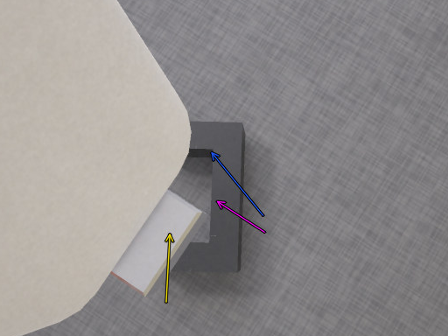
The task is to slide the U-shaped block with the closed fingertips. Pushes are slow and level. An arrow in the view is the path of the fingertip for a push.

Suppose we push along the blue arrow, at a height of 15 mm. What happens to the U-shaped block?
It slides, and turns counterclockwise by about 20° (seen from above).
